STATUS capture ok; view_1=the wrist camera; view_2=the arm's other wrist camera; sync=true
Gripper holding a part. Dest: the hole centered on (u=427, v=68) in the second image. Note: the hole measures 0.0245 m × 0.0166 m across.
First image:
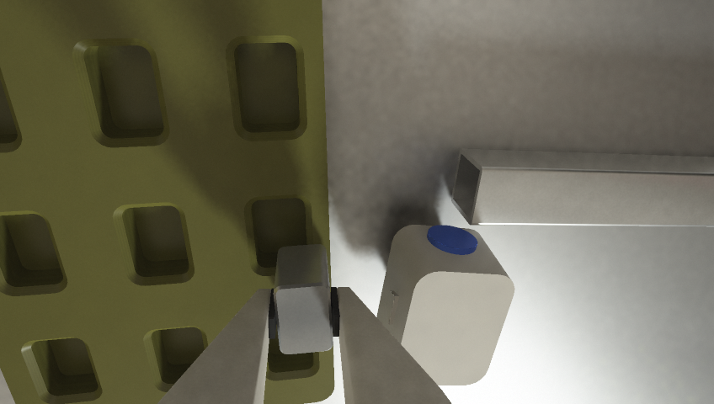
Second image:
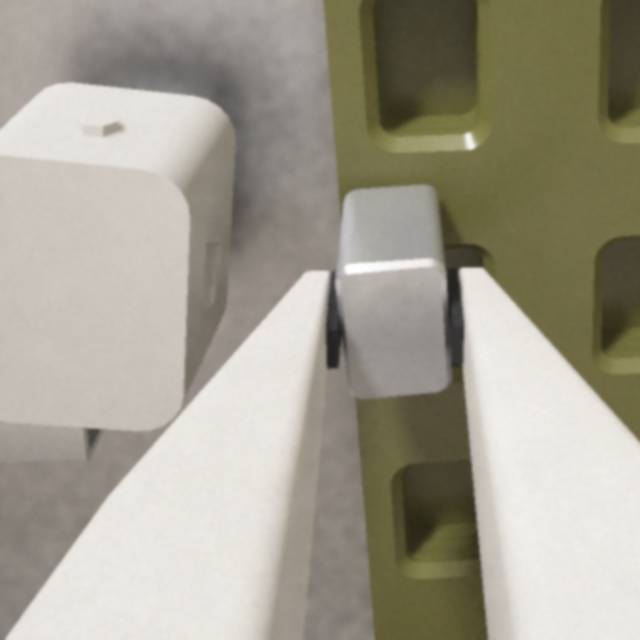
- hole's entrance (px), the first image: x=289, y=349
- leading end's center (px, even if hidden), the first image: x=304, y=275
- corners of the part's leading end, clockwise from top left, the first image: x=279, y=247, x=323, y=244, x=327, y=302, x=285, y=305
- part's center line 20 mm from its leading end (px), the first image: x=304, y=311
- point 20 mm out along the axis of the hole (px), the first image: x=290, y=393
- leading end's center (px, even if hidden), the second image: x=395, y=246
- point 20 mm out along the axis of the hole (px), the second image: x=427, y=111
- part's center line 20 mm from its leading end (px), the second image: x=395, y=316
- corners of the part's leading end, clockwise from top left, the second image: x=347, y=192, x=433, y=185, x=440, y=297, x=359, y=304
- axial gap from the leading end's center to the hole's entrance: 1 mm
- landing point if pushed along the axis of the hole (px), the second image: x=395, y=244
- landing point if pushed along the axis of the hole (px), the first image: x=304, y=274
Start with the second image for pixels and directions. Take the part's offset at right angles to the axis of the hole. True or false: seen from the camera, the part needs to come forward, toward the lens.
True
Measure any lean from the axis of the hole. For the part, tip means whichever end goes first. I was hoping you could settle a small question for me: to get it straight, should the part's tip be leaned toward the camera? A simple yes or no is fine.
No
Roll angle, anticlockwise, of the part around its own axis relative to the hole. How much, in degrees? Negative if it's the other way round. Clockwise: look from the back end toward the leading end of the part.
1.1
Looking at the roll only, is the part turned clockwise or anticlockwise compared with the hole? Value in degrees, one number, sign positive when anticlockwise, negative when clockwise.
1.1
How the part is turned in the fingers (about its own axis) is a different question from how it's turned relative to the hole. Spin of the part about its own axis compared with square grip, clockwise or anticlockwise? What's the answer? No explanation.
anticlockwise
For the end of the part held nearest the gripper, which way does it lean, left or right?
right
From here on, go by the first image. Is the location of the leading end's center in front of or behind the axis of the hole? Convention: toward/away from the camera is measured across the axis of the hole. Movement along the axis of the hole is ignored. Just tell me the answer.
in front
